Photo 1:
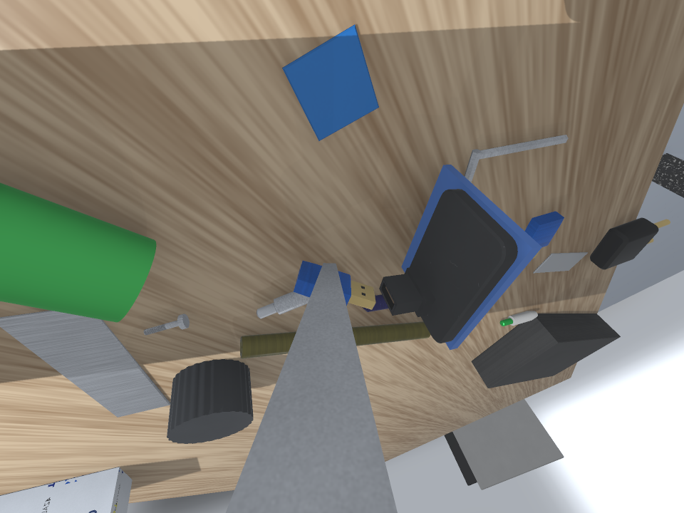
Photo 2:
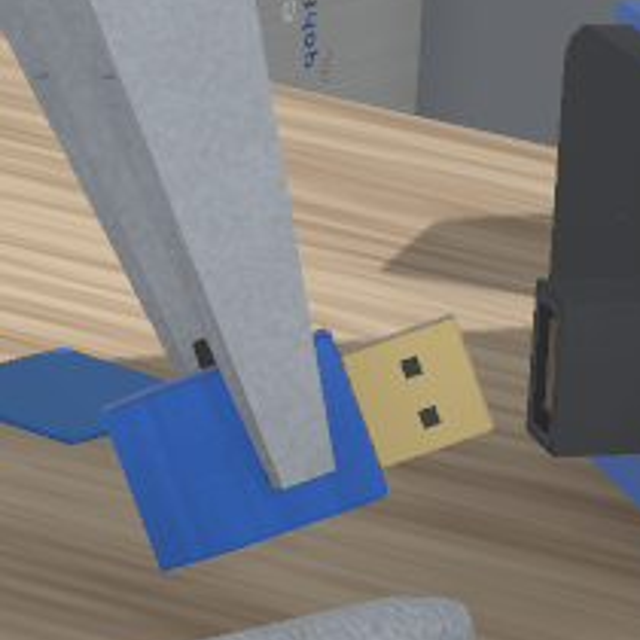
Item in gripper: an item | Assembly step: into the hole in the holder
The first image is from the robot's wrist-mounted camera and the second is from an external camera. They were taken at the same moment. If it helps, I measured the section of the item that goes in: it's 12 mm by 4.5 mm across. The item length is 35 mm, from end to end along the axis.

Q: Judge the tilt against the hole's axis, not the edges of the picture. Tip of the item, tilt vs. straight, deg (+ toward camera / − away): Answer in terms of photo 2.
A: 18°

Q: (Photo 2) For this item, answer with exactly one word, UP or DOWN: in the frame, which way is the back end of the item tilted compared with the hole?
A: DOWN

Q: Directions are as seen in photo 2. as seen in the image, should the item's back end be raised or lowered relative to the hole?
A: it should be raised.

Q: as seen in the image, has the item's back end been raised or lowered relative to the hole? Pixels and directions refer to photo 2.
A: it's been lowered.
